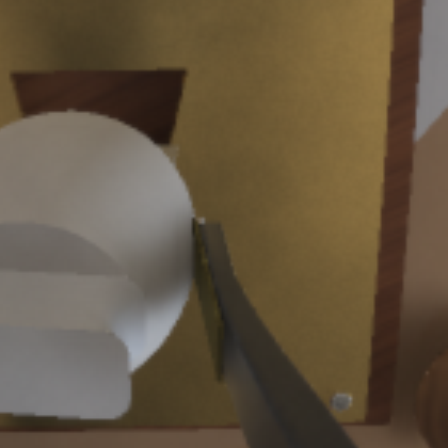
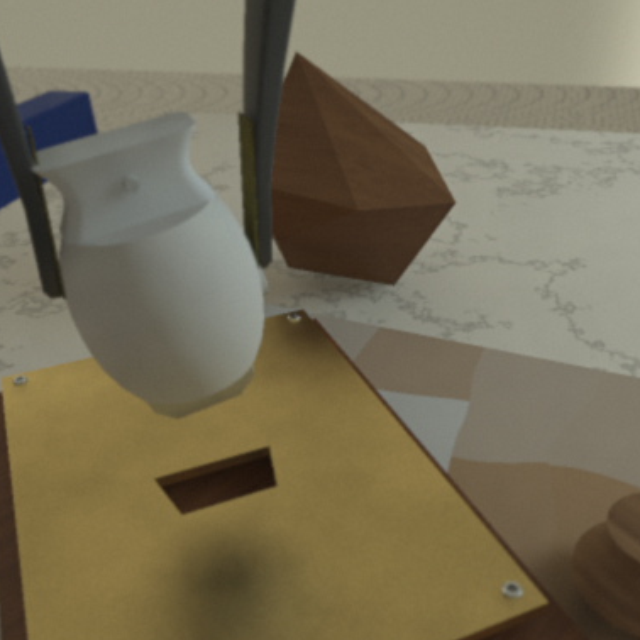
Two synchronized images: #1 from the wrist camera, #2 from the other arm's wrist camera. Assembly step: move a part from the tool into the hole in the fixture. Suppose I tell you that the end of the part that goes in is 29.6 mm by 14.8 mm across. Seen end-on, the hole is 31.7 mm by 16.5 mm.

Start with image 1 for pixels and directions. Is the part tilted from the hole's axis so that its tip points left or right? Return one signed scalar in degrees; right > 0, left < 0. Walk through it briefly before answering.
Tip at [91, 171]
50 mm back along its center line: [25, 328]
If it were straight, that would be at [79, 328]
The difference has a component of 54.4 px left
At about 7.81 px/mm, that's 54.4 / 7.81 = 7.0 mm
Its tail end leans asin(7.0 / 50) = 8° that way, so its tip points right
Answer: 8

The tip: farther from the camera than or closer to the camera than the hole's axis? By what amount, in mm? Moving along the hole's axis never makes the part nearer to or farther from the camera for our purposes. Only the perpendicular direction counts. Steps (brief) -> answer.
Image 1: tip at [91, 171], hole at [99, 113]
Image 2: tip at [204, 396], hole at [221, 480]
Let g be the gap along the axis, d the offset away from image 1's camera, and s the offset to the right in image 1
s ≈ -0.7 mm
In image 1 it looks 9.4 mm out along the axis: 0.36 g + 0.93 d = 9.4
In image 2 it looks 20.2 mm out along the axis: 0.76 g - 0.65 d + 0.05 s = 20.2
Solving: g = 26.5 mm, d = -0.1 mm
Answer: 0.1 mm closer

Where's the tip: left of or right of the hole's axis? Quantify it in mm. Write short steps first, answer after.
Tip at [91, 171], hole at [99, 113]
Gap along the axis ≈ 26.5 mm
Pushed straight in, it lands at [95, 112]
Its miss has a component of 3.7 px left
Scale that way ≈ 5.59 px/mm
Offset = 3.7 / 5.59 = 0.7 mm
Answer: 0.7 mm left

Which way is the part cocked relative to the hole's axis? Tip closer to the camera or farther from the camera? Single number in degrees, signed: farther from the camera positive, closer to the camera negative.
-1

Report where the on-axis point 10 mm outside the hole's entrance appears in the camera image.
[97, 134]

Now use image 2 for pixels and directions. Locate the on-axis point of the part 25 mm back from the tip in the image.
[171, 305]

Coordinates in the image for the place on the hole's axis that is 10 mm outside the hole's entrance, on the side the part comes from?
[216, 450]

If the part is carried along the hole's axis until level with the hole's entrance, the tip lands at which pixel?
[218, 480]

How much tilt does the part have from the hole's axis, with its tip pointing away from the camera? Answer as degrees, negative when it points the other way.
2

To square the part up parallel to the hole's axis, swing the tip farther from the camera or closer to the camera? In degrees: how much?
2 degrees closer
